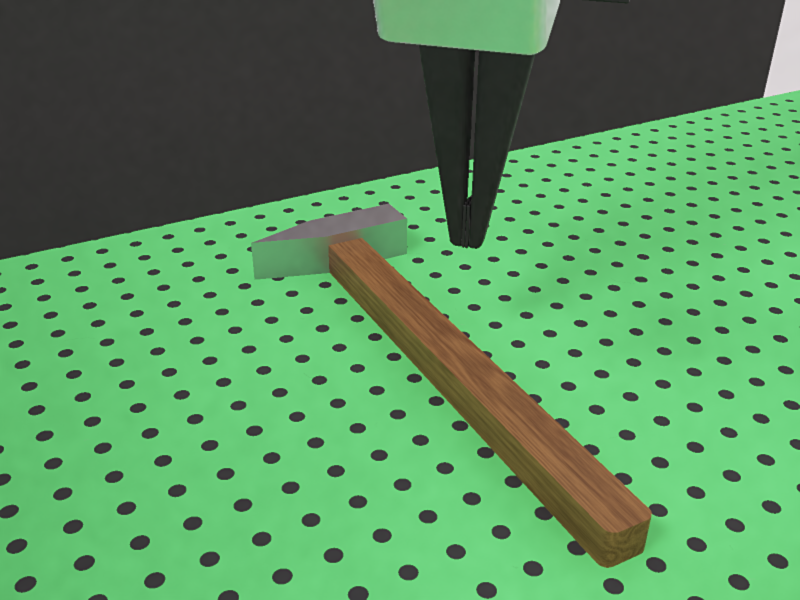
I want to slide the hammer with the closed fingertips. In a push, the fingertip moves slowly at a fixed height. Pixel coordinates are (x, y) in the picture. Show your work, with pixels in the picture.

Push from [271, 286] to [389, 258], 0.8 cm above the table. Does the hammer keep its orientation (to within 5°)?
Center of mass: [356, 256]
Looking along the push, its line passes 0.5 cm right of the center of mass.
Pushing on the right turns it counterclockwise.
Answer: No.
